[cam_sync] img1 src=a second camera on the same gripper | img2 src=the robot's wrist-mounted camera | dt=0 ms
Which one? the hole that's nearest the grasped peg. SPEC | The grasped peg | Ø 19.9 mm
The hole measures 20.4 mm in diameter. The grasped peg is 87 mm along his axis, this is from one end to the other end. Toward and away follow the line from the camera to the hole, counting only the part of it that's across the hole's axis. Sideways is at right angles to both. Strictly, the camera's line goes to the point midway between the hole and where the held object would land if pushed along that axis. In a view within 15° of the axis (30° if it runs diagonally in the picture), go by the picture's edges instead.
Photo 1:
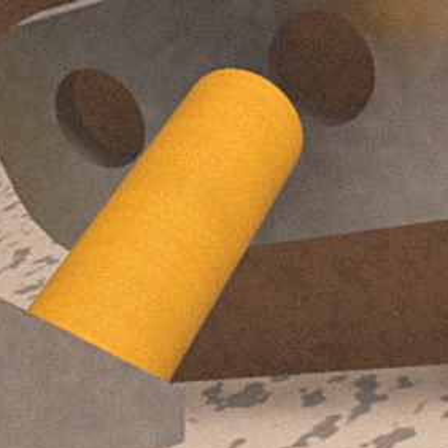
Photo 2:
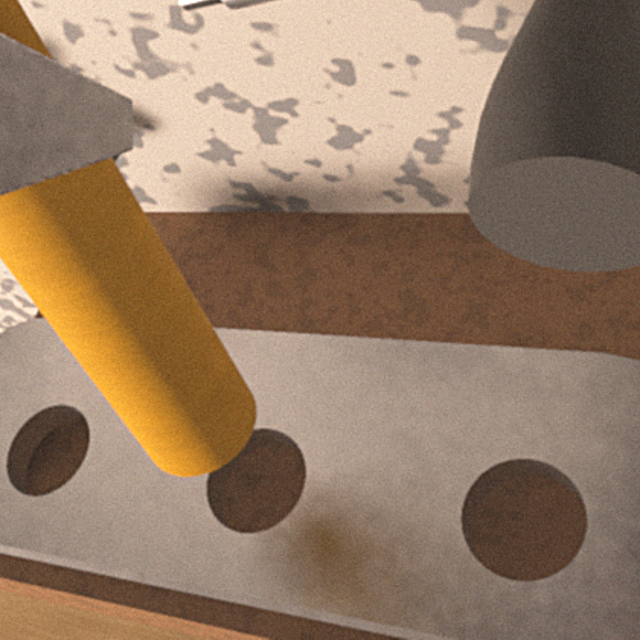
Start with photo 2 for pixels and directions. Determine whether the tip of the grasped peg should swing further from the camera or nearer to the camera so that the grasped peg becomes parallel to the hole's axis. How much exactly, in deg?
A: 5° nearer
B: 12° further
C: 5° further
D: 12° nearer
C

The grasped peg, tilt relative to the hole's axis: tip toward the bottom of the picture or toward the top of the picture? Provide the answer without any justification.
Down

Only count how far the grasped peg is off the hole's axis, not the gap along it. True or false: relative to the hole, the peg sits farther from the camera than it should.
False

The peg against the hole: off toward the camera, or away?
toward the camera
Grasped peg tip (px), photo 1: (243, 128)
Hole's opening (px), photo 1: (320, 70)
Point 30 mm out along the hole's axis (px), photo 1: (252, 137)
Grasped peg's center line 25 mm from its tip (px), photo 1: (183, 219)
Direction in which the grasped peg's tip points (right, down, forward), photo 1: [0.32, -0.73, 0.60]
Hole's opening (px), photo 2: (255, 479)
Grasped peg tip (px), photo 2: (201, 423)
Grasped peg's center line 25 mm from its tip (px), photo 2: (139, 331)
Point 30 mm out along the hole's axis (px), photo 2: (186, 410)
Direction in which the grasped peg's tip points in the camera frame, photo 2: [0.35, 0.70, 0.62]
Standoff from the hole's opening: 27.9 mm
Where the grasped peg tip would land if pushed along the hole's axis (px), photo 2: (264, 486)
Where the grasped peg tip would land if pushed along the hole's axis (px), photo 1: (307, 66)
